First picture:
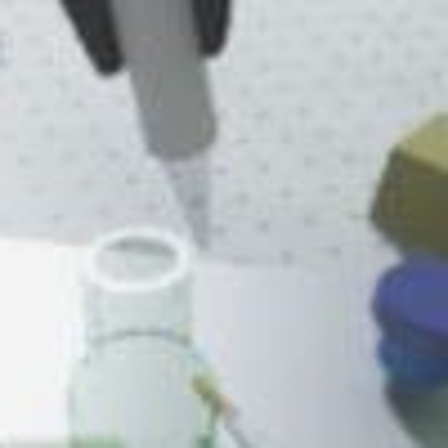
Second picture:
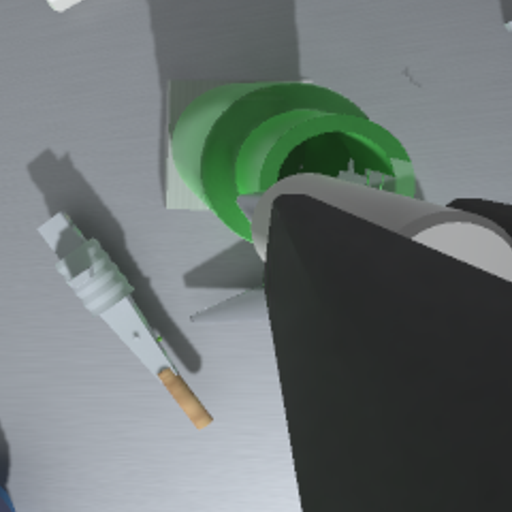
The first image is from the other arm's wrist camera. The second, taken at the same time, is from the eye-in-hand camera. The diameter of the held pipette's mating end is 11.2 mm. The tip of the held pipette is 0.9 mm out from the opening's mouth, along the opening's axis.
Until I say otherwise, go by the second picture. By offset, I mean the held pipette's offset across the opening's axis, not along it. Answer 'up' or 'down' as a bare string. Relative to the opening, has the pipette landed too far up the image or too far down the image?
down

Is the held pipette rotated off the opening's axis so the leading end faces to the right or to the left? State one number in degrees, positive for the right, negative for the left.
-10

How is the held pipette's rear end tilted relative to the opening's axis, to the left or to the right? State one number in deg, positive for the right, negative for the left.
10

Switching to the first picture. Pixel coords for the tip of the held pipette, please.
(205, 248)

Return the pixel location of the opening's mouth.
(135, 258)

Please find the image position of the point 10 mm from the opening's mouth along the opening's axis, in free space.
(134, 218)

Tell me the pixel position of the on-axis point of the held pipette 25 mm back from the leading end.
(182, 142)

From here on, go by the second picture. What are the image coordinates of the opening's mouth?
(335, 185)

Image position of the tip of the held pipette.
(243, 200)

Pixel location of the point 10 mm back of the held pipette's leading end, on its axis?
(265, 209)

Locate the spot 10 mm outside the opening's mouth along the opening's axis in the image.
(352, 192)

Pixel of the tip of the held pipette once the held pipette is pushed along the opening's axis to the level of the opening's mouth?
(242, 200)

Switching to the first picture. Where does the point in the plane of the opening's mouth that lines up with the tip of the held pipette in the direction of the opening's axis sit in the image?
(205, 252)

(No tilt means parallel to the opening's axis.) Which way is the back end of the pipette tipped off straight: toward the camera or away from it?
The back end is tipped away from the camera.

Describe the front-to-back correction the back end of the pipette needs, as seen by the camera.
Leaning toward the camera
